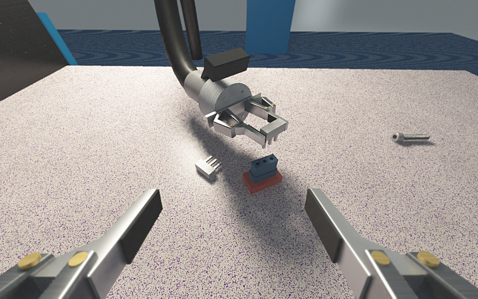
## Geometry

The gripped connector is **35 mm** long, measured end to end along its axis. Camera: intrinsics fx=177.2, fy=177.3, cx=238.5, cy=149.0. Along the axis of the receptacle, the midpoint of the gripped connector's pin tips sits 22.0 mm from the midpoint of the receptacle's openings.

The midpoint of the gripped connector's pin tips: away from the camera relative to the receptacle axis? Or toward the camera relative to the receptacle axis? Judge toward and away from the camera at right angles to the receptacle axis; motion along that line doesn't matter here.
away

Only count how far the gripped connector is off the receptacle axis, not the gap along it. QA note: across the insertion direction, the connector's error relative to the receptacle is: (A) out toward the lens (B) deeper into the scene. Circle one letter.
B

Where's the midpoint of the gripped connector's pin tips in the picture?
(269, 144)

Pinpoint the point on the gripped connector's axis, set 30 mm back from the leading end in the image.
(273, 128)

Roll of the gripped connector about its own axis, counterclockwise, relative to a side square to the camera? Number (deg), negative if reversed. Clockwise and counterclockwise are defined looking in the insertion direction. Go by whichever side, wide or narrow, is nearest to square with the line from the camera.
-34

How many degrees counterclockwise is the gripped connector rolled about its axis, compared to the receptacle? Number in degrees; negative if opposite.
15

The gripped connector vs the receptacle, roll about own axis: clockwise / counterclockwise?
counterclockwise

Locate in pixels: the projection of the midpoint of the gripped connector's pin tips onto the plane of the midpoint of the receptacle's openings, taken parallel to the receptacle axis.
(267, 154)

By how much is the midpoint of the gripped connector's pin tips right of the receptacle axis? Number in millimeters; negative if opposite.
2.6

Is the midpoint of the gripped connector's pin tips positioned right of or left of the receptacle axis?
right

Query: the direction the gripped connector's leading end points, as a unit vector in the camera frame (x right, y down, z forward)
[-0.04, 0.69, 0.73]

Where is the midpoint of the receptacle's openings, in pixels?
(264, 160)

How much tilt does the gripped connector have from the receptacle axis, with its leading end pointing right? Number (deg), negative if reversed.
-3

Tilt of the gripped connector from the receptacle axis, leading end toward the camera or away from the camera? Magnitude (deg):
away, 1°
